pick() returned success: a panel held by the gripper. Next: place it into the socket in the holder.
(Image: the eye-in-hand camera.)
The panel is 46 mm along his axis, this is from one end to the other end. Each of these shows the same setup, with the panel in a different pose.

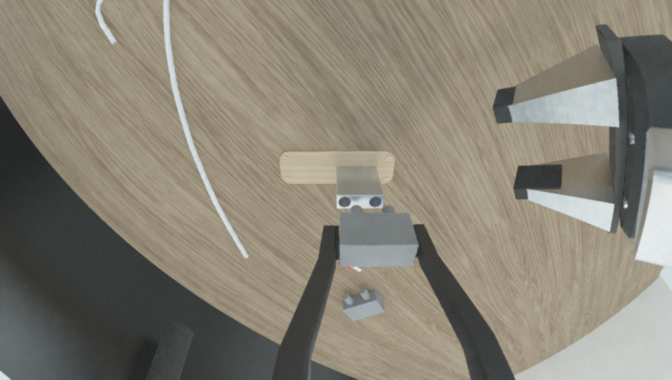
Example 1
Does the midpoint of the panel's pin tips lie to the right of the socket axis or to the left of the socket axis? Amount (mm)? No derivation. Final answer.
right, 7.7 mm
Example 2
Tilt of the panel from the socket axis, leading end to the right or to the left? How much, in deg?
right, 1°
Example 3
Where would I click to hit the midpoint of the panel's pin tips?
(372,209)
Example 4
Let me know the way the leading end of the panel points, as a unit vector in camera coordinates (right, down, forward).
[0.03, -0.53, 0.85]

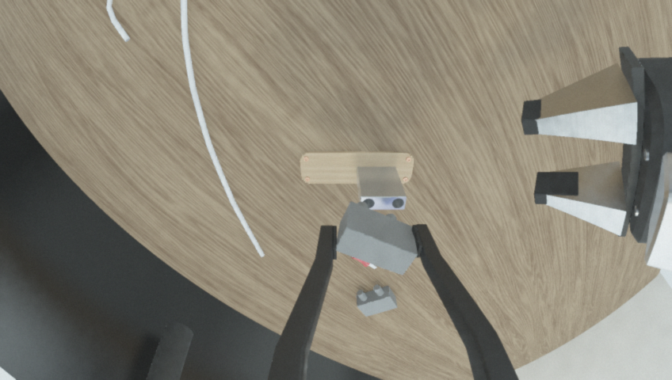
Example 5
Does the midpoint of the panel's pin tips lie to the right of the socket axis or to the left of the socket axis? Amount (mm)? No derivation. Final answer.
left, 6.4 mm
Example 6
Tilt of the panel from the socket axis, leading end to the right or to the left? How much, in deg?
right, 5°
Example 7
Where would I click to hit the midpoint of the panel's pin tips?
(376,212)
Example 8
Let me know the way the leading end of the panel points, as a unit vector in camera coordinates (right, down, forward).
[0.12, -0.43, 0.90]
